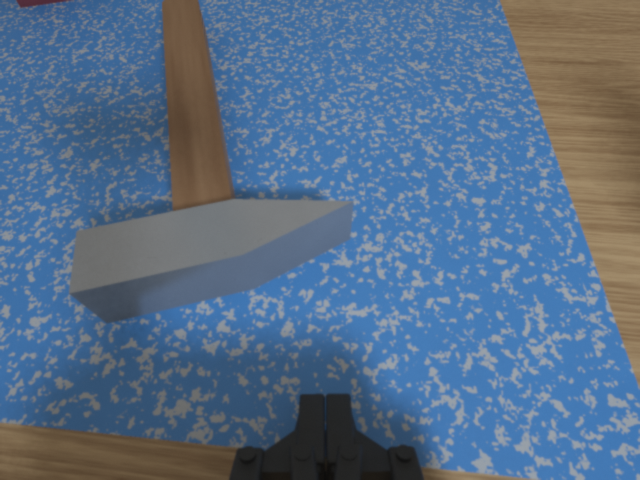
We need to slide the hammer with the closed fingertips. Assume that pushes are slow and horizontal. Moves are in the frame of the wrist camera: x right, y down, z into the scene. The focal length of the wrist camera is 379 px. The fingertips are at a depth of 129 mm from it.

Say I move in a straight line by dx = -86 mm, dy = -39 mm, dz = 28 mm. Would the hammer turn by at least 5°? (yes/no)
yes

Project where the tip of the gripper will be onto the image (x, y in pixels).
(116, 285)
